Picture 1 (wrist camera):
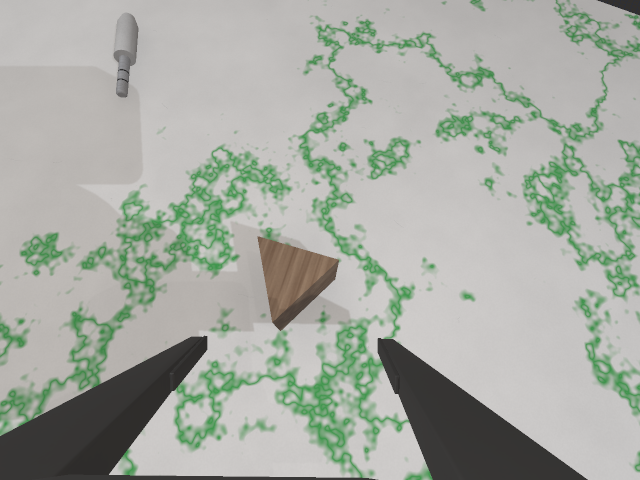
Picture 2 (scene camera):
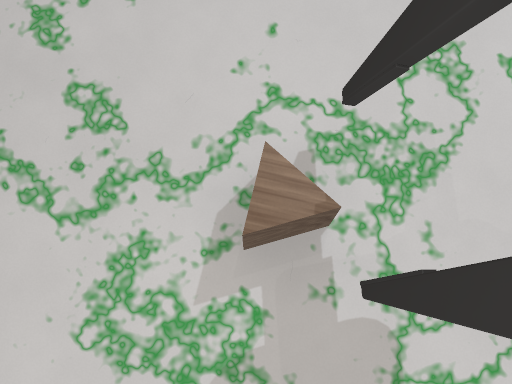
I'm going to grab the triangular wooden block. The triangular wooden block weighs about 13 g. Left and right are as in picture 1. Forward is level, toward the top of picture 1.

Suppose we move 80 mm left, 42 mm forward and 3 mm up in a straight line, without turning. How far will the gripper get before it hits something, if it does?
About 37 mm
